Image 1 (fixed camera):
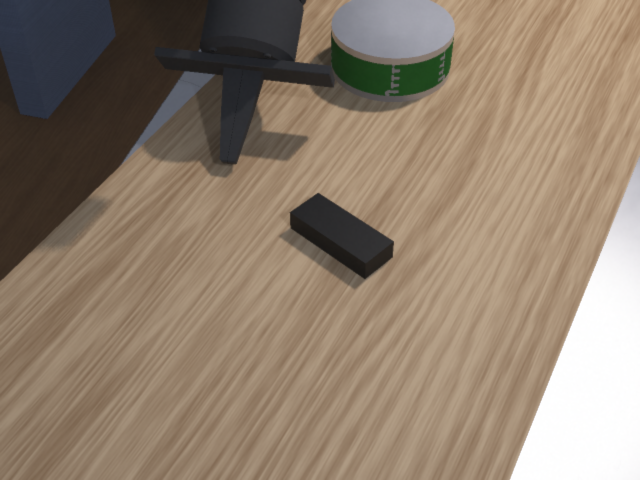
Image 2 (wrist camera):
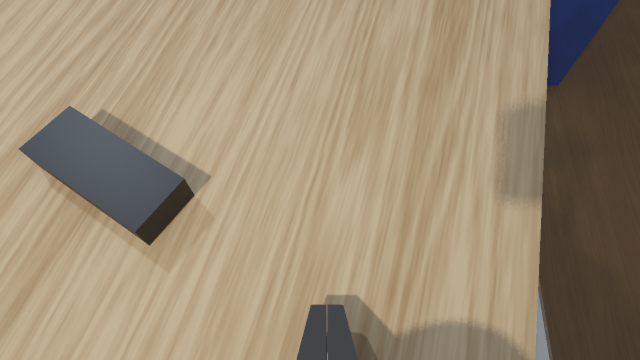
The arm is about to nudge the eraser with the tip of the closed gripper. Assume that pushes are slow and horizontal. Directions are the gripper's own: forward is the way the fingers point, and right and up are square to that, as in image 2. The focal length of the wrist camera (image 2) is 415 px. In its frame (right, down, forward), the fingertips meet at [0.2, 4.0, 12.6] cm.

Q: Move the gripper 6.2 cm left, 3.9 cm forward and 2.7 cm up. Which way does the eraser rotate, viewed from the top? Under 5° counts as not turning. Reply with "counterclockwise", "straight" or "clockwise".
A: counterclockwise
